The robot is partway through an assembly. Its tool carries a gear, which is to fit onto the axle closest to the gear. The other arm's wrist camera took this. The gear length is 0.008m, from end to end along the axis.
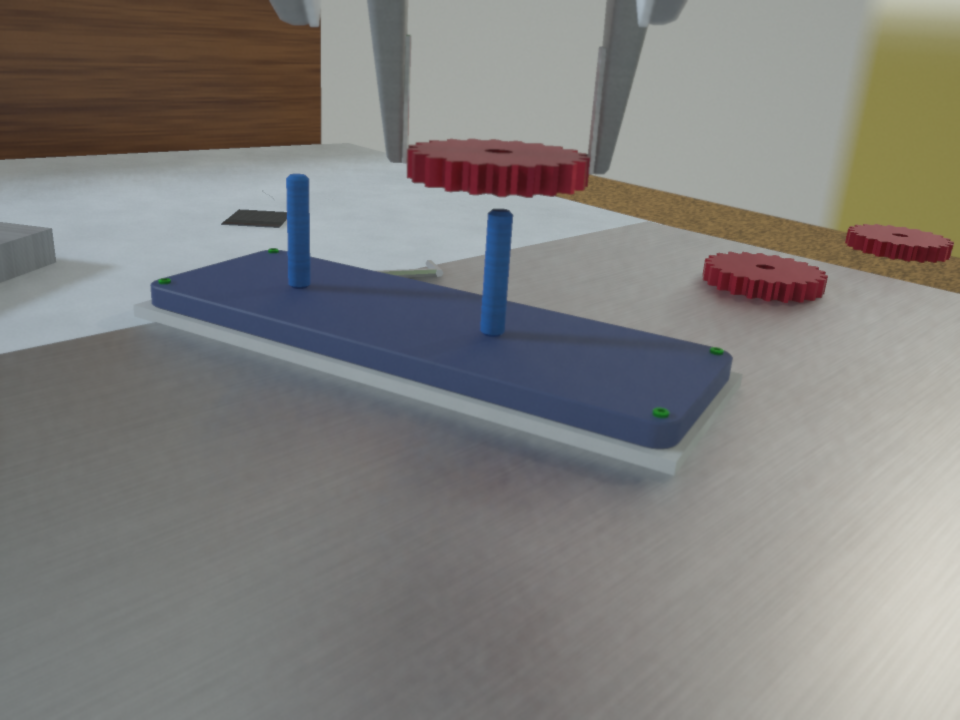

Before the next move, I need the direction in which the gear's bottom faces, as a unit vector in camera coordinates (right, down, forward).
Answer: [-0.05, 0.93, 0.36]

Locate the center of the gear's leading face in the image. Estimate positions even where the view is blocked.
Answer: [497, 179]

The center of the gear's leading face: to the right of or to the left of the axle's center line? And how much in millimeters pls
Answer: 1.7 mm left

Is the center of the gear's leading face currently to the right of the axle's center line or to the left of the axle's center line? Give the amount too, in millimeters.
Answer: 1.7 mm left

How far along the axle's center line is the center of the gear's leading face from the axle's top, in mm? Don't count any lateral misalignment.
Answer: 9.2 mm

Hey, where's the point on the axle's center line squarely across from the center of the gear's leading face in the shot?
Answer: [502, 179]

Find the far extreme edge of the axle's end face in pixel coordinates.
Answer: [500, 208]

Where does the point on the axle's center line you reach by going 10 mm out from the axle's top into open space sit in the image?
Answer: [503, 176]

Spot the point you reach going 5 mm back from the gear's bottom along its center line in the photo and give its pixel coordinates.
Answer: [498, 162]

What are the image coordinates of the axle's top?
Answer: [500, 210]

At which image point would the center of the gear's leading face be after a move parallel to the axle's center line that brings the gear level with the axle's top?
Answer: [495, 210]

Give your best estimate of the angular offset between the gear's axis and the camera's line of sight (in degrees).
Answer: 80

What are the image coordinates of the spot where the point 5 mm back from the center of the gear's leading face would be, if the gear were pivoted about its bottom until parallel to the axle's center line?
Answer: [498, 162]
